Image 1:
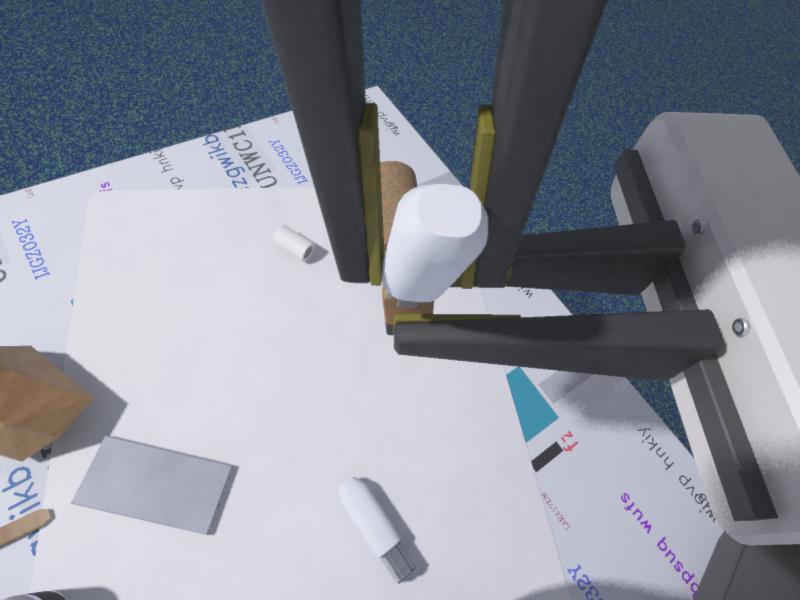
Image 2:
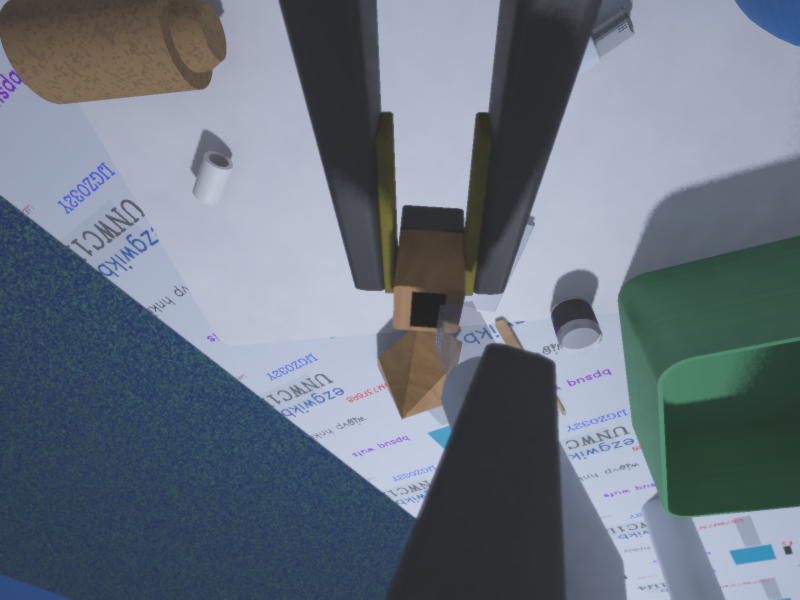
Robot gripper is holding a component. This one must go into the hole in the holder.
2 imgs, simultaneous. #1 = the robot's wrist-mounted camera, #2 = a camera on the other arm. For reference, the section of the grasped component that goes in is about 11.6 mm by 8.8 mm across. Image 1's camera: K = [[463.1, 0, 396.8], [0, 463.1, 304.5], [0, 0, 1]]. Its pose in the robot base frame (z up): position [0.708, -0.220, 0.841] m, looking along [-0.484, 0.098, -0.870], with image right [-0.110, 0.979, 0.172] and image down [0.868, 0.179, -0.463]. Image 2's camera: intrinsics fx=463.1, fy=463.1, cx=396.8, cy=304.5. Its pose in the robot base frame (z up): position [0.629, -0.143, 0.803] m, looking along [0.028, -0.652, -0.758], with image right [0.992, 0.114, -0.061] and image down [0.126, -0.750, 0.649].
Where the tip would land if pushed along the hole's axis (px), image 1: (407, 292)
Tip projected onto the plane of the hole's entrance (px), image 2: (452, 313)
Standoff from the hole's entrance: 2 mm
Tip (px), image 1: (407, 288)
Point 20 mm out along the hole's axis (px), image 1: (408, 233)
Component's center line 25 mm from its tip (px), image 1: (421, 262)
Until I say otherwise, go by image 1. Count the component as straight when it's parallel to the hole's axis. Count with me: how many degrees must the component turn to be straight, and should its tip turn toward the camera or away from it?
18 degrees, toward the camera.
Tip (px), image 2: (452, 323)
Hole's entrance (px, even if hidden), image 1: (408, 277)
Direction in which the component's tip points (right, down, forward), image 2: [-0.23, -0.68, 0.70]
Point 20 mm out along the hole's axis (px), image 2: (423, 399)
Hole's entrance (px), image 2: (427, 311)
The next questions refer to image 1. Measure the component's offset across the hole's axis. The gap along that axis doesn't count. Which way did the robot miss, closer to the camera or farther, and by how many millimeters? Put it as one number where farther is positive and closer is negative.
-5 mm
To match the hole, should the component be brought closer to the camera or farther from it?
Farther
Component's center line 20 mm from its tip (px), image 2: (488, 404)
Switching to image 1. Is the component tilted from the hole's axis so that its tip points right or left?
Left
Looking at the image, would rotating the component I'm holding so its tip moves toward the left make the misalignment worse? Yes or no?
Yes
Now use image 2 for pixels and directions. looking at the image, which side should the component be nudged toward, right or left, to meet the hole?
left
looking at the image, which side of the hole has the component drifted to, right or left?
right
